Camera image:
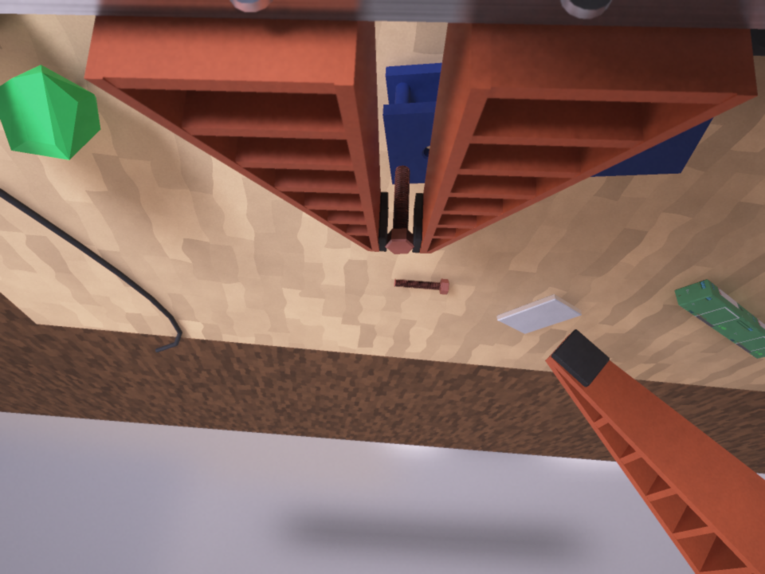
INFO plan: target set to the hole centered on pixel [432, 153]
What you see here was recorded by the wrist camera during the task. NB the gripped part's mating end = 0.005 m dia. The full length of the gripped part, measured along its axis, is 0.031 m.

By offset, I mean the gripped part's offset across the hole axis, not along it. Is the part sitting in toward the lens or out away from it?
in
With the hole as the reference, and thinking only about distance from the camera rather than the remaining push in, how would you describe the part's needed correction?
Further from the camera
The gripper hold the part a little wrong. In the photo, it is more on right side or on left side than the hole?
Left side
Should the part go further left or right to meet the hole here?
right
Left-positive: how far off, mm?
9.8 mm
